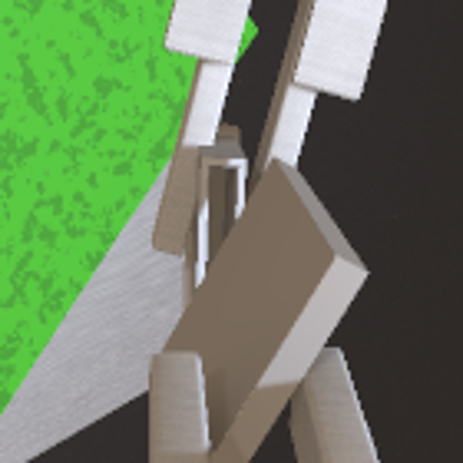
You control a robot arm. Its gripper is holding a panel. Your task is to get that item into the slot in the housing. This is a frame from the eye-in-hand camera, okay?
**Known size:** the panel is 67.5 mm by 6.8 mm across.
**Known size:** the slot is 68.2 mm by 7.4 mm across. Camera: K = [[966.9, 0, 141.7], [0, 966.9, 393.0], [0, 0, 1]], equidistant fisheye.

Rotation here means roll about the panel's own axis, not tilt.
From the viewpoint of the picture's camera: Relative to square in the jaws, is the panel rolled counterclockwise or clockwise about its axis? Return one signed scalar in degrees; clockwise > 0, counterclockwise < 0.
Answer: 30
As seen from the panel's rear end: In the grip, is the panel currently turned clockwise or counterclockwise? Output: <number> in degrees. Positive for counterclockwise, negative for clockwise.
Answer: -30
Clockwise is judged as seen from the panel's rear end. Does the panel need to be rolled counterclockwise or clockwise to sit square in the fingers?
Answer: counterclockwise
